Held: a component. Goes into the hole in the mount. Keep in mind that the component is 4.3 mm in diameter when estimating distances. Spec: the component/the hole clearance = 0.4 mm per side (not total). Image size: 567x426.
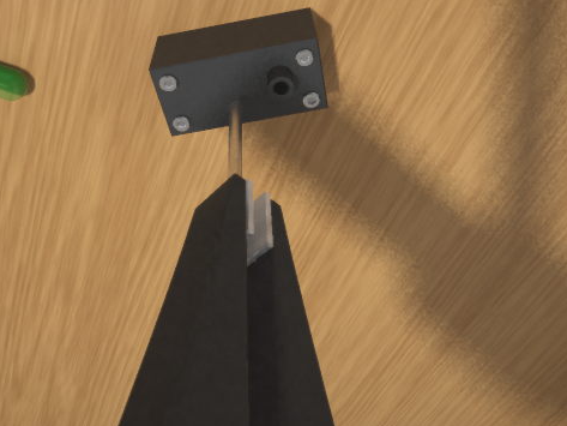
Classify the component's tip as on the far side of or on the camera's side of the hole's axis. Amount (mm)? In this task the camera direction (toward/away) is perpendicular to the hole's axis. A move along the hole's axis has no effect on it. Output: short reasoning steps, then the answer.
Tip at [235, 106], hole at [281, 88]
Gap along the axis ≈ 1.5 mm
Pushed straight in, it lands at [235, 104]
Its miss has a component of 13.4 px away from the camera
Scale that way ≈ 2.65 px/mm
Offset = 13.4 / 2.65 = 5.1 mm
Answer: Far side, 5.1 mm

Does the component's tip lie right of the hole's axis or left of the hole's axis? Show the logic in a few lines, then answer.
Tip at [235, 106], hole at [281, 88]
Gap along the axis ≈ 1.5 mm
Pushed straight in, it lands at [235, 104]
Its miss has a component of 46.1 px left
Scale that way ≈ 2.97 px/mm
Offset = 46.1 / 2.97 = 15.5 mm
Answer: Left

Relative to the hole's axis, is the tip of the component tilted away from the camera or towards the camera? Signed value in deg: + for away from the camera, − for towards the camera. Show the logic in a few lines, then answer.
If it were straight, the component would be seen about 29° from end-on
It's seen about 29° from end-on
Its back end leans 29 - 29 = 0°
Answer: 0

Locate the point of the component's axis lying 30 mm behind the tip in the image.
[235, 156]

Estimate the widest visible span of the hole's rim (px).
15 px

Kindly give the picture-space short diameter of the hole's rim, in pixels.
13 px

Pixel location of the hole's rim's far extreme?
[281, 95]

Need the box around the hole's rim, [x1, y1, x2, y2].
[273, 82, 288, 95]

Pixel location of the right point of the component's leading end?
[242, 106]

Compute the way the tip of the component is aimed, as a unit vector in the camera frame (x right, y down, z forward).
[-0.07, -0.60, 0.79]

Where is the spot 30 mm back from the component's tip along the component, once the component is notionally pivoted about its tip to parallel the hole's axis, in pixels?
[235, 156]

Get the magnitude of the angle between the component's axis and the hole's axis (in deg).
0 degrees
